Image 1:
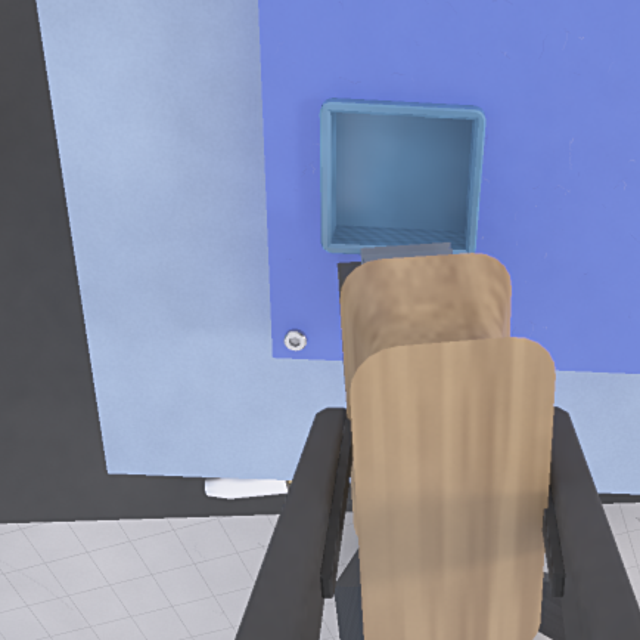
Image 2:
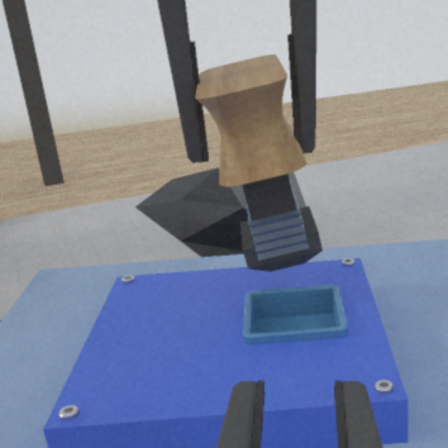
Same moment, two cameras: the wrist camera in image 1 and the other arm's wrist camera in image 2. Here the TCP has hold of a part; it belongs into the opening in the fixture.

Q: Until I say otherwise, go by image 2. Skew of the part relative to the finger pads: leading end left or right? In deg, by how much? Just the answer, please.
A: 9 degrees right

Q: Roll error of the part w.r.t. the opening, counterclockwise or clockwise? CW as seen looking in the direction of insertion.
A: Counterclockwise

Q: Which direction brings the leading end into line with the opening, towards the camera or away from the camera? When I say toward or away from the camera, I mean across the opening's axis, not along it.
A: Towards

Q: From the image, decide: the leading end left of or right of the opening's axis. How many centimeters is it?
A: 0.13 cm left

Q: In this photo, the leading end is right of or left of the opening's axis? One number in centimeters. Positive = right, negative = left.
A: -0.13

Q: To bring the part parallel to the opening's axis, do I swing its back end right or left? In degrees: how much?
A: 9 degrees right

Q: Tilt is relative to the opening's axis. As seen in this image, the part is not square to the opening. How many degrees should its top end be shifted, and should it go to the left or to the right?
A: 9 degrees, to the right

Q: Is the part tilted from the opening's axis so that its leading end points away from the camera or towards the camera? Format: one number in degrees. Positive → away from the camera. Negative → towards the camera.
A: 2
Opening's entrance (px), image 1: (400, 184)
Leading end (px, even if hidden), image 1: (401, 302)
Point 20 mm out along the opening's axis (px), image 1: (396, 224)
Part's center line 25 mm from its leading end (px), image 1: (416, 365)
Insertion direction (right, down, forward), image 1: [-0.01, -0.45, 0.89]
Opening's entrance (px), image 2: (293, 308)
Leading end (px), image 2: (286, 260)
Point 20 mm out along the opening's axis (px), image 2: (289, 252)
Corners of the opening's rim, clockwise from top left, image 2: (251, 293), (332, 286), (340, 325), (249, 332)
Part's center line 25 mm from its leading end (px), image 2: (270, 196)
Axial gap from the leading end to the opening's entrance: 0.74 cm
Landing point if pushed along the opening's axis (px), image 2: (287, 279)
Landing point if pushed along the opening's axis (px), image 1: (403, 286)

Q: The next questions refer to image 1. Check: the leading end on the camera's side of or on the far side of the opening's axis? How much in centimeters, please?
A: 2.32 cm to the far side

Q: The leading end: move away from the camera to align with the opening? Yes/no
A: No
